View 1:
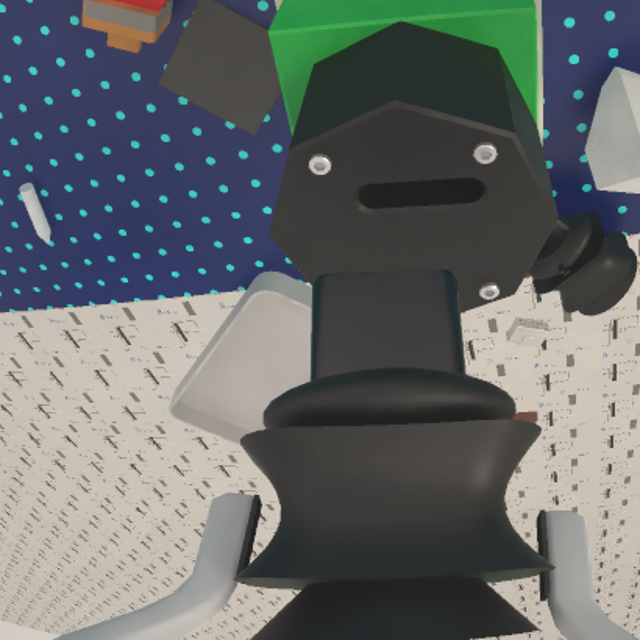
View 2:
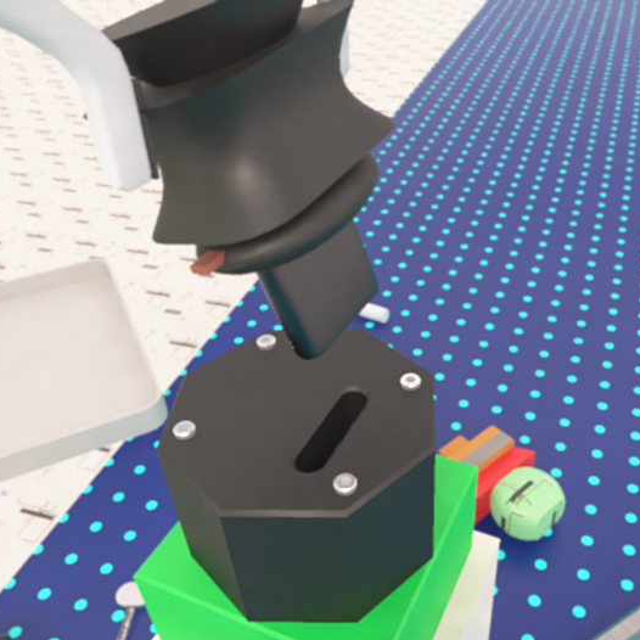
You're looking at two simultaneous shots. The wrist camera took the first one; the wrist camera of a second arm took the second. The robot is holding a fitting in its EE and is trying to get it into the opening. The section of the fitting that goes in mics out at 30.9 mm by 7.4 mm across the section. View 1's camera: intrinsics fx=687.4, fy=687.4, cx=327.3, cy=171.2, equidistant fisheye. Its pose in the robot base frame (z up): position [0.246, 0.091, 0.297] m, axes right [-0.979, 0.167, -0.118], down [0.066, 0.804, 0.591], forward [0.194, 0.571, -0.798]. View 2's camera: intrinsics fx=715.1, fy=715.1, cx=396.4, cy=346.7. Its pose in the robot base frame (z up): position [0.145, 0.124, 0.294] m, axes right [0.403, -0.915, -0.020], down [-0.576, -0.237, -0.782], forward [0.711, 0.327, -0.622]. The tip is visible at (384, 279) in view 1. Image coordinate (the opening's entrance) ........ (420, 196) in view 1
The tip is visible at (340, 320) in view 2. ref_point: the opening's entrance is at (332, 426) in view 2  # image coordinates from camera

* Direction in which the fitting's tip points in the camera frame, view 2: [0.31, 0.78, 0.55]
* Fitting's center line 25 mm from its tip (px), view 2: (300, 229)
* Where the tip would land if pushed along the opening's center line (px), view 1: (390, 195)
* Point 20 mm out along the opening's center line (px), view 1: (419, 252)
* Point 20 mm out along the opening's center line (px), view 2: (325, 366)

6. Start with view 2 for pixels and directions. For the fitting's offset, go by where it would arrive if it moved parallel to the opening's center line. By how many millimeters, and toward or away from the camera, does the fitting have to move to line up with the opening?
5.7 mm toward the camera.

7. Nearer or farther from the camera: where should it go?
nearer

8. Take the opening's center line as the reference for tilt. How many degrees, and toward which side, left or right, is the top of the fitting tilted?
16 degrees, left

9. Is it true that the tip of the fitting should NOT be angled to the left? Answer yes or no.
no

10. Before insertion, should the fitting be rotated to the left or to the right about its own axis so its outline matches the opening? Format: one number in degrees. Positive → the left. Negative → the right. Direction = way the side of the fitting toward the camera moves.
-7

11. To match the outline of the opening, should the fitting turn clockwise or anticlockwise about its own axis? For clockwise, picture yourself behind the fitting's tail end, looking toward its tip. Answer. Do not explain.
Anticlockwise
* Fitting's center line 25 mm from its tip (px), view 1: (388, 390)
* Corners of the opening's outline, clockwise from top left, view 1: (356, 188), (482, 179), (483, 204), (360, 212)
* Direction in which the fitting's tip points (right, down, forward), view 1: [0.01, -0.79, 0.61]

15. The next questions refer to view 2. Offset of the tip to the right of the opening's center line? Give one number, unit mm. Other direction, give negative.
4.5

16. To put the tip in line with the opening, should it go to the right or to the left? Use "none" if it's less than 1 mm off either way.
Left

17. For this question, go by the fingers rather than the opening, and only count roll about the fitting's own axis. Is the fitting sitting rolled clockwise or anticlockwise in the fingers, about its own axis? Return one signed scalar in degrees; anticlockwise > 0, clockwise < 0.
-1
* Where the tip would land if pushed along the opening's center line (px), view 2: (348, 409)
